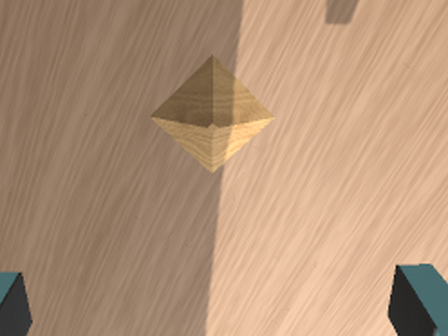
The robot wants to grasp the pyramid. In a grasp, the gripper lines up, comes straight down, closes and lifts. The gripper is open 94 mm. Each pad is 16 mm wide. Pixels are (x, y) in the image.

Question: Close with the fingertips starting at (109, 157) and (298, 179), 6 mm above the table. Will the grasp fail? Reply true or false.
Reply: true
